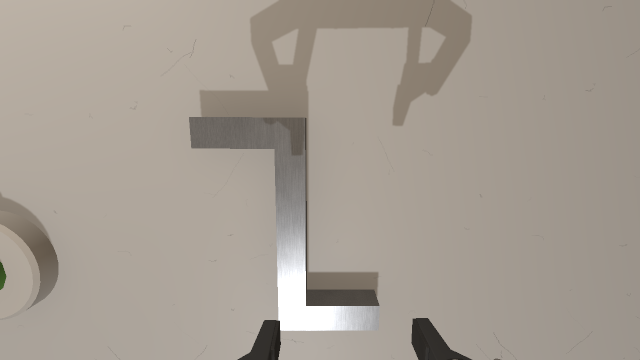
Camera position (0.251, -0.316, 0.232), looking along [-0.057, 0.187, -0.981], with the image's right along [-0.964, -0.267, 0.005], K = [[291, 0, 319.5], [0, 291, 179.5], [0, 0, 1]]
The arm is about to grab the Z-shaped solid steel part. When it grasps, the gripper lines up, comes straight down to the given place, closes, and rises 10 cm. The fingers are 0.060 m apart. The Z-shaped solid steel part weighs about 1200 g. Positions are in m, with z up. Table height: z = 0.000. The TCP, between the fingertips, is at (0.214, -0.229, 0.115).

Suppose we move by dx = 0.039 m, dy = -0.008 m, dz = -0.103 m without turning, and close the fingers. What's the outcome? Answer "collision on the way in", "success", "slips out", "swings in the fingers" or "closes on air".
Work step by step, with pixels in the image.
Open fingertips: (251, 220) and (327, 219)
Their height above the table: 0.012 m
Way in: clear.
The fingers overlap it by 0.011 m from their tips.
Width at the pads: 0.021 m
Once gripped, the pads press on it head-on.
Weight: about 1200 g
Center of mass: (292, 226), 0.006 m horizontally from the middle of where it's gripped
The pads can hold that.
Answer: success

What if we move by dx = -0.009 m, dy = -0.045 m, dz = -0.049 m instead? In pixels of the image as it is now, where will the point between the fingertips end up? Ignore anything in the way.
(373, 213)

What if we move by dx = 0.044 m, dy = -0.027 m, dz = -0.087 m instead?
(287, 201)

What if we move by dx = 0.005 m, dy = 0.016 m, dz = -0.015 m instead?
(324, 335)

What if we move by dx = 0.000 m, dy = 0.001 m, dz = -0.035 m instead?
(339, 289)

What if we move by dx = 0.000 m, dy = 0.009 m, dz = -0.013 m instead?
(338, 327)

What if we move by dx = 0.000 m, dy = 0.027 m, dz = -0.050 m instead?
(326, 312)

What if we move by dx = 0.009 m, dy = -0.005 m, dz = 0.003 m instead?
(331, 322)
